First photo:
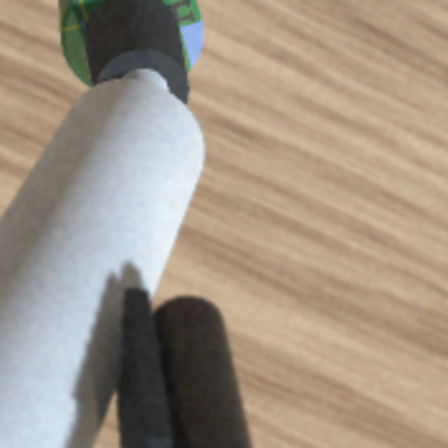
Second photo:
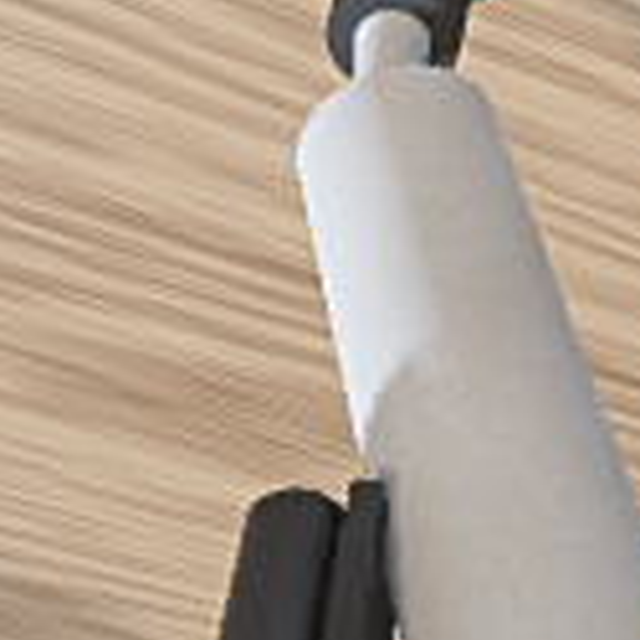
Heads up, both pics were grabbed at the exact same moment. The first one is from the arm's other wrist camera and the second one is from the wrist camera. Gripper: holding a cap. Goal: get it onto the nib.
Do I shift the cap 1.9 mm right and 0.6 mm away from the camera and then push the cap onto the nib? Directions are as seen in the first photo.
No. Swing the cap's back end 16.6 degrees right and 4.8 degrees away from the camera, pivoting on its leading end. Then make that move, and slide it straight on.
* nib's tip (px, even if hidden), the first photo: [149, 136]
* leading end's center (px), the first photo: [133, 144]
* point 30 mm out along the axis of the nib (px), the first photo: [179, 300]
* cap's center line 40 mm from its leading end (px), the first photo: [21, 364]
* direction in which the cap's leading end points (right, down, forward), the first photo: [0.30, -0.33, 0.89]
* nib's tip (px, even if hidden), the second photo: [376, 122]
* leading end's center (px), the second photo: [399, 145]
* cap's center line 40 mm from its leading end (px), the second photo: [525, 578]
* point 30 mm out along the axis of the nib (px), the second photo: [314, 425]
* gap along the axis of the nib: 2.3 mm
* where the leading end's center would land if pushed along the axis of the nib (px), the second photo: [402, 125]
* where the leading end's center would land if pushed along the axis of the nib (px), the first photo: [131, 133]
